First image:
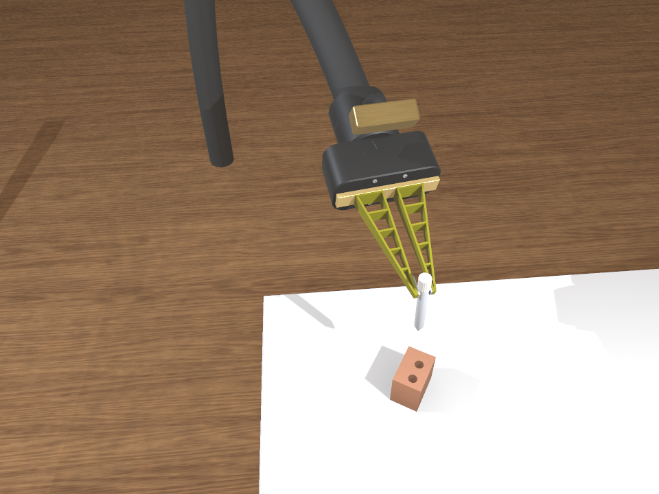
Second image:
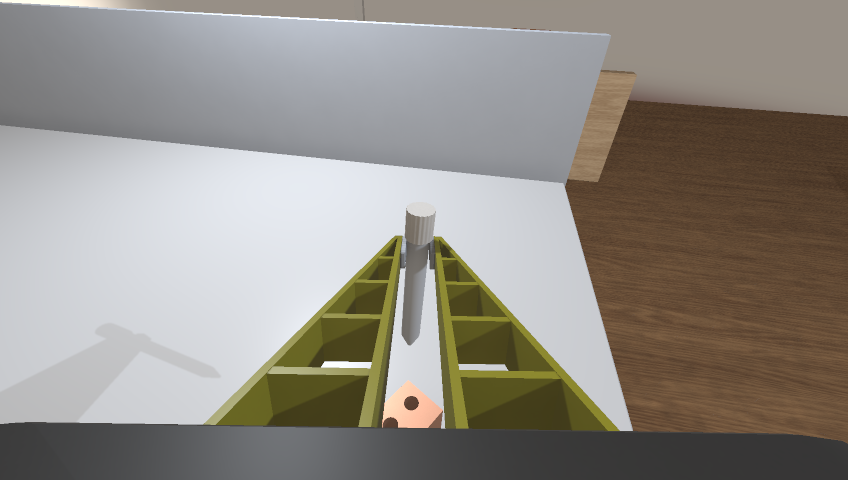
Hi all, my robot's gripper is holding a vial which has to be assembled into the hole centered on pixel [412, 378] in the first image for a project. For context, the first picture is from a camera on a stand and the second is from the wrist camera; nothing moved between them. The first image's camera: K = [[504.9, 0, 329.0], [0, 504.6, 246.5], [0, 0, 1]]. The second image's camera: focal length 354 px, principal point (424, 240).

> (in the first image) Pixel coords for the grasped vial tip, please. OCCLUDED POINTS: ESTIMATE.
(418, 329)
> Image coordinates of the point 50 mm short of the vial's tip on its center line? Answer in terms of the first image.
(421, 303)
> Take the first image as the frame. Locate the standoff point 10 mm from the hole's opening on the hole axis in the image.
(413, 374)
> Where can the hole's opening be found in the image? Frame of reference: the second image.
(411, 403)
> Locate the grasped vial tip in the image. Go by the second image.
(409, 343)
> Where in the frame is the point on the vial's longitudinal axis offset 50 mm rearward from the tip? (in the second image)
(415, 280)
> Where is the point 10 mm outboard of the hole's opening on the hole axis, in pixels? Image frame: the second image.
(411, 396)
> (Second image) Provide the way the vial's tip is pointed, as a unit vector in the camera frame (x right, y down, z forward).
[-0.08, 0.82, 0.57]
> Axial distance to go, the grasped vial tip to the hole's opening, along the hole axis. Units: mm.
86.8 mm
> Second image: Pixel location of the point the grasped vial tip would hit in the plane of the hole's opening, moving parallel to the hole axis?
(409, 415)
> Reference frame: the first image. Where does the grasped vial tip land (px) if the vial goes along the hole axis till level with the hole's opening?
(410, 372)
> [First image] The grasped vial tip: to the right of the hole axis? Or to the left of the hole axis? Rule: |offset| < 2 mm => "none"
left
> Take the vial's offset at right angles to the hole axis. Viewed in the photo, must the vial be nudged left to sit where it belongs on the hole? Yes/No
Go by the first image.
No
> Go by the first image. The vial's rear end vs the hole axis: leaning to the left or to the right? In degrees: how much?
left, 1.3°
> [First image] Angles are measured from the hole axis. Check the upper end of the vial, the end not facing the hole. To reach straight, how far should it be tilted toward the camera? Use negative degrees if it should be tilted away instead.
-4.0°
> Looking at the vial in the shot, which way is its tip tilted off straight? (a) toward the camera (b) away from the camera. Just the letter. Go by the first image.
b
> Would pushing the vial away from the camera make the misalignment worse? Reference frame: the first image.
Yes
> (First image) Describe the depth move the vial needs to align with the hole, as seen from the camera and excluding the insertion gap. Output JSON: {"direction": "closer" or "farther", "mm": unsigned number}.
{"direction": "closer", "mm": 8.4}
